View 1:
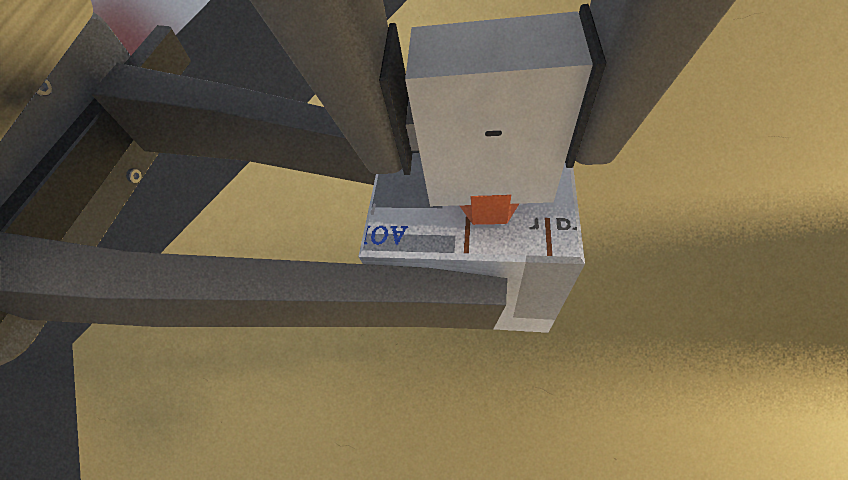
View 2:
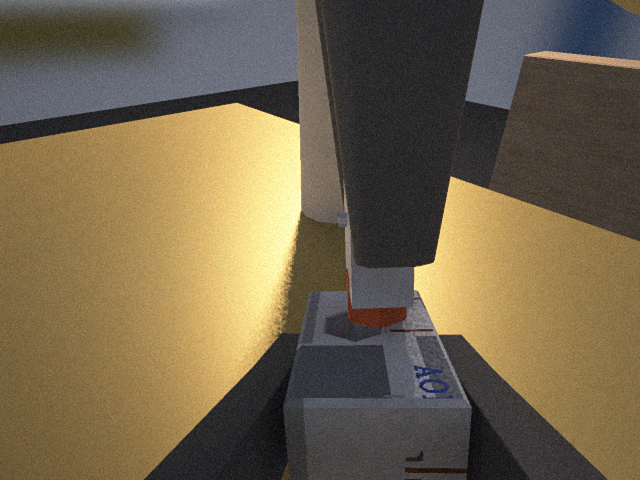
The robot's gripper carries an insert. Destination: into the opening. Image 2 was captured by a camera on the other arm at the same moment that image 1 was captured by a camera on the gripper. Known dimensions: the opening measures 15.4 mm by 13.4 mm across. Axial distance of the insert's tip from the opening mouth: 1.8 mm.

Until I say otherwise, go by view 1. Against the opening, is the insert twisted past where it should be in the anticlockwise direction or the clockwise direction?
anticlockwise

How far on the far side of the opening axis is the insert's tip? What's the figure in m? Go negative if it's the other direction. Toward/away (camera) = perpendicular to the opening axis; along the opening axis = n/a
-0.005
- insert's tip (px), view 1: (488, 201)
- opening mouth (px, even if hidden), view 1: (484, 188)
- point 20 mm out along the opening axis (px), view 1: (485, 123)
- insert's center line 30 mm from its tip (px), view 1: (492, 87)
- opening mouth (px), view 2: (354, 324)
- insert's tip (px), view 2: (375, 314)
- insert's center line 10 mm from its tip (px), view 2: (375, 274)
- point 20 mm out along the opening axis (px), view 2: (352, 241)
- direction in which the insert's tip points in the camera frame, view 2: [0.04, 0.96, 0.28]
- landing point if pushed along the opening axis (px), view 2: (375, 321)
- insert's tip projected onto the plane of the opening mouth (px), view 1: (488, 206)

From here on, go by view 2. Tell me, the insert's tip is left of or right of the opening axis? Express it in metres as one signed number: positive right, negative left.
0.005
